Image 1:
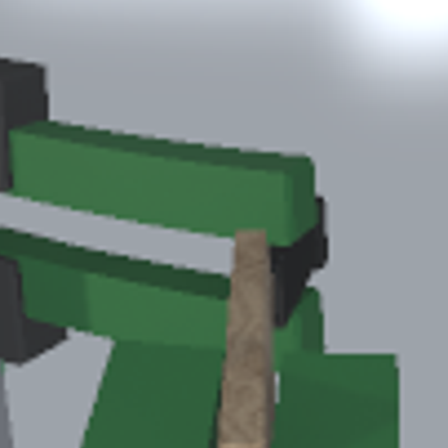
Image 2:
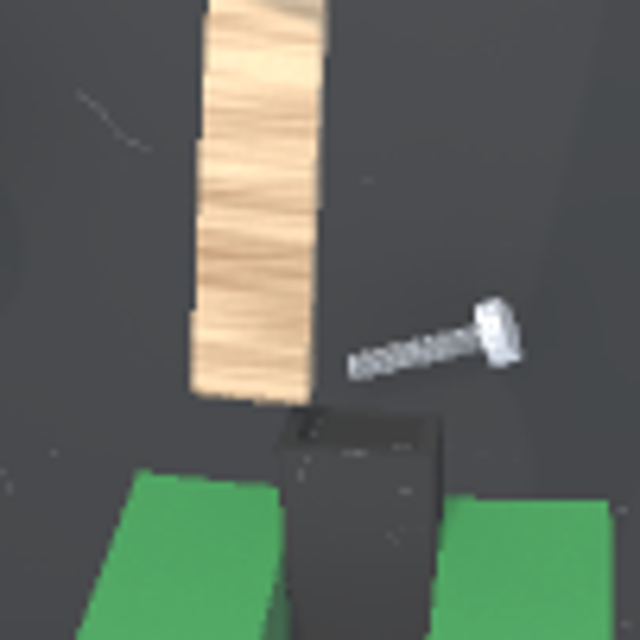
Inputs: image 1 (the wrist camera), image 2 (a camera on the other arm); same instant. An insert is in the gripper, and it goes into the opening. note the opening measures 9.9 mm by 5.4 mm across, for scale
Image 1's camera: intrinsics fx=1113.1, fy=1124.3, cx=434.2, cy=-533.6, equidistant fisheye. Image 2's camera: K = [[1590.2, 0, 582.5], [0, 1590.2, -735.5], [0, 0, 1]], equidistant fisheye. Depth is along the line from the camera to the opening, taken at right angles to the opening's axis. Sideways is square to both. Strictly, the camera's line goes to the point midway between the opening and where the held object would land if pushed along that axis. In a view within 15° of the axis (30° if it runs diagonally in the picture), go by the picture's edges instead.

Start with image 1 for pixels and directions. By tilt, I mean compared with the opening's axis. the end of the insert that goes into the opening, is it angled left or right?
left
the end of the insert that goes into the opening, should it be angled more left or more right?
right
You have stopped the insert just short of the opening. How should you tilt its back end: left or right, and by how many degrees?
Left, 11°
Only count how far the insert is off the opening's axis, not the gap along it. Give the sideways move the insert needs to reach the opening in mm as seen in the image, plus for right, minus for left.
+4.2 mm
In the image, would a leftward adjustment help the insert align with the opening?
No
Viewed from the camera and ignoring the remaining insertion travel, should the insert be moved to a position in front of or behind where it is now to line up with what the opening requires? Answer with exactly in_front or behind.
behind
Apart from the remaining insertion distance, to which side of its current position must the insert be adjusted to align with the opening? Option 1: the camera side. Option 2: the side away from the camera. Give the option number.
2
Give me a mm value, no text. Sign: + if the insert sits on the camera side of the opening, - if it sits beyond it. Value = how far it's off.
7.8
